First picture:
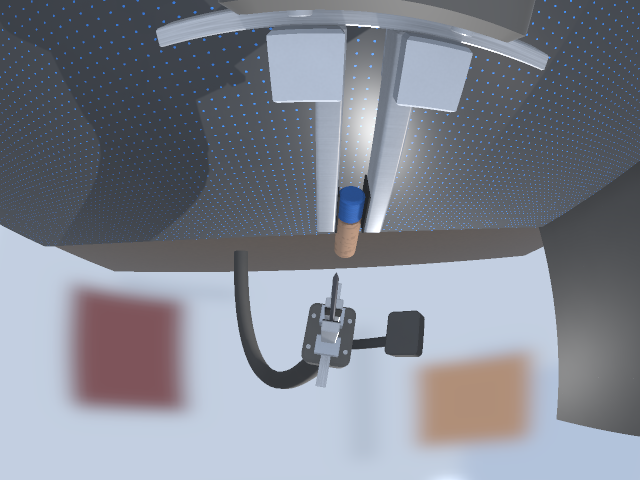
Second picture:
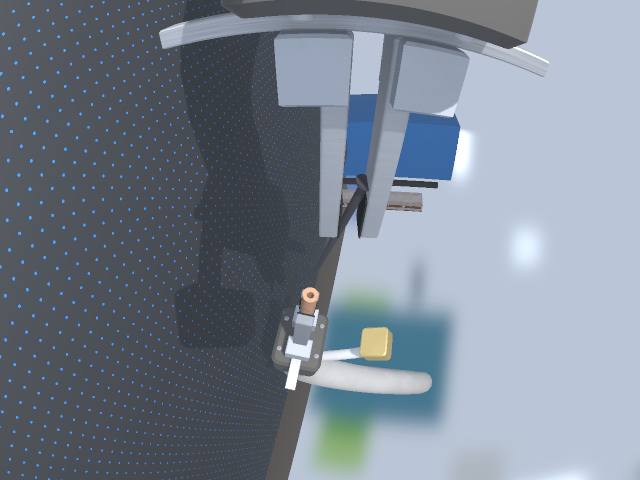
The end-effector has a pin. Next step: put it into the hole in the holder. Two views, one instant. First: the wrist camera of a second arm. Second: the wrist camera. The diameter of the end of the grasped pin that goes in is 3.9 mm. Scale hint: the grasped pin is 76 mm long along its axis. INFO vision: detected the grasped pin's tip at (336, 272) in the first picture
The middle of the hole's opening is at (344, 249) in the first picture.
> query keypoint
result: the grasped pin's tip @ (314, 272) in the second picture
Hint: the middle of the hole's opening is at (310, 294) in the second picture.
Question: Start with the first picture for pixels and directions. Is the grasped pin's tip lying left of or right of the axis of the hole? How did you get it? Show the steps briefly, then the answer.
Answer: Tip at (336, 272), hole at (344, 249)
Gap along the axis ≈ 26.4 mm
Pushed straight in, it lands at (339, 248)
Its miss has a component of 5.8 px left
Scale that way ≈ 1.9 px/mm
Offset = 5.8 / 1.9 = 3.1 mm
Answer: left

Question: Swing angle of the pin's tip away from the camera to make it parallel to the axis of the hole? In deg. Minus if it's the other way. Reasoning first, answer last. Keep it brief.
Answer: Tip at (336, 272)
50 mm back along its center line: (332, 312)
If it were straight, that would be at (332, 303)
The difference has a component of 9.6 px toward the camera
At about 1.21 px/mm, that's 9.6 / 1.21 = 7.9 mm
Its tail end leans asin(7.9 / 50) = 9° that way, so its tip points away from the camera
Answer: -9
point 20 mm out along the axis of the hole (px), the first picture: (342, 267)
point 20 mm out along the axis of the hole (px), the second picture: (313, 281)
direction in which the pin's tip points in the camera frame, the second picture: [-0.27, 0.55, 0.79]
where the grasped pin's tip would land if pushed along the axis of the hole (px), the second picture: (310, 290)

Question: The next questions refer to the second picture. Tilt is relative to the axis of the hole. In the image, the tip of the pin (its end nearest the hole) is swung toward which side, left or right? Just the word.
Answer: left

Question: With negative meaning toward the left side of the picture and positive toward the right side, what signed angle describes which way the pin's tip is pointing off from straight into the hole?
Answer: -9°
